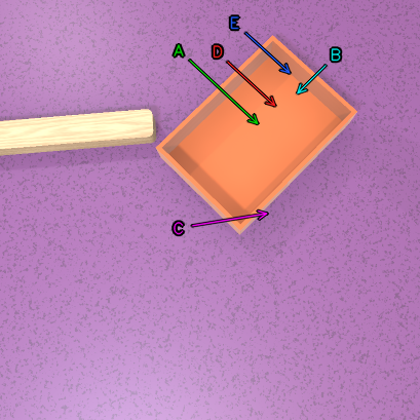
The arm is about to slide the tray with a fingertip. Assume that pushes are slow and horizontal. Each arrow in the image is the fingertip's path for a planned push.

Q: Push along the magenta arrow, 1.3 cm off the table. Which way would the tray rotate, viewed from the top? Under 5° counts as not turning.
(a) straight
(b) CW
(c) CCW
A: c
